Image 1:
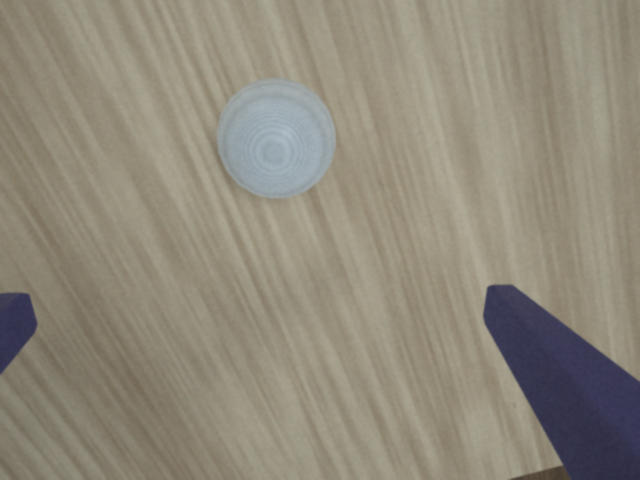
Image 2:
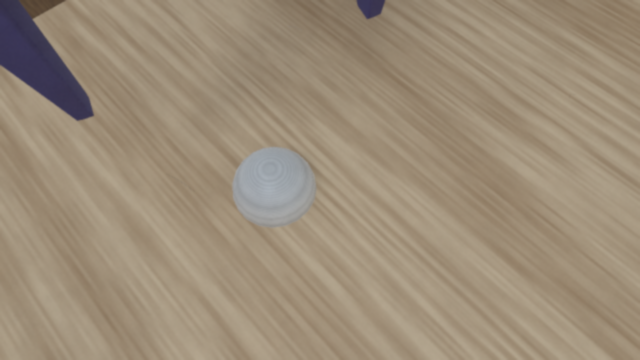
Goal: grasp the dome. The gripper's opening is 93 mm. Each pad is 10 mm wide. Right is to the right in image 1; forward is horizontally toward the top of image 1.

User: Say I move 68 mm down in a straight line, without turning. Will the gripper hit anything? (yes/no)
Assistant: yes
